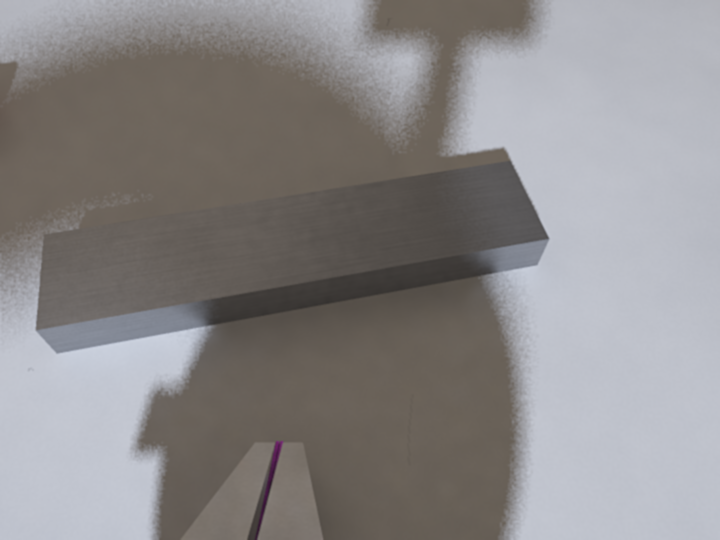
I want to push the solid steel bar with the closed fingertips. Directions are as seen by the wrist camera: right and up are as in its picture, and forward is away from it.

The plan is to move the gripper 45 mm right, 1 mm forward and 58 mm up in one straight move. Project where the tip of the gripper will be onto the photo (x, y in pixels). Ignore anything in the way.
[470, 206]

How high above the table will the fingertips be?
37 mm

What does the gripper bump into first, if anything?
Nothing

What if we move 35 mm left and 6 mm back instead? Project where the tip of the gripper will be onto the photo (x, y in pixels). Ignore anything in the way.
[120, 461]
